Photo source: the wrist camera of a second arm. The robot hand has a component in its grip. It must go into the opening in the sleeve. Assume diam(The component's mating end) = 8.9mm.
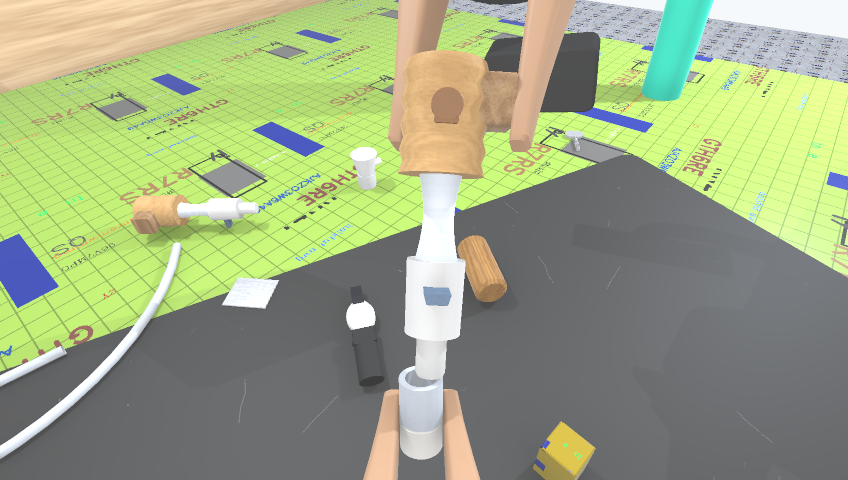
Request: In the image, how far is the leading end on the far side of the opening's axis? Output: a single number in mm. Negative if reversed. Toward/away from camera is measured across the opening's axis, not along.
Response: 0
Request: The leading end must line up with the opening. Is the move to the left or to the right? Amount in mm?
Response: Left, 3 mm
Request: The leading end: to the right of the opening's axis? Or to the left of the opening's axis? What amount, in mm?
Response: Right, 3 mm
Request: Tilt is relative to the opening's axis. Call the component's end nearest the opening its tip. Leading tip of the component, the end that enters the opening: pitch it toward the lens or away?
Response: Away
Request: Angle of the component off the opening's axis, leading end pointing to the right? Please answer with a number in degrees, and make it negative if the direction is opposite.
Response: -3
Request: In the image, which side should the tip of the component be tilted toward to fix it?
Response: Right
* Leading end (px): (429, 374)
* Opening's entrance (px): (420, 377)
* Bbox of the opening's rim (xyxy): [405, 368, 436, 387]
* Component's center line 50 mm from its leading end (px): (439, 204)
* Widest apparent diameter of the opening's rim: 32 px
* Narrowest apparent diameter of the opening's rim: 18 px
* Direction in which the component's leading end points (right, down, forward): [-0.05, 1.00, 0.07]
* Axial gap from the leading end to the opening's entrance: 1 mm
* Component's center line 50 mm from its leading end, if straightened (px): (429, 207)
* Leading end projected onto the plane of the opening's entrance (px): (429, 377)
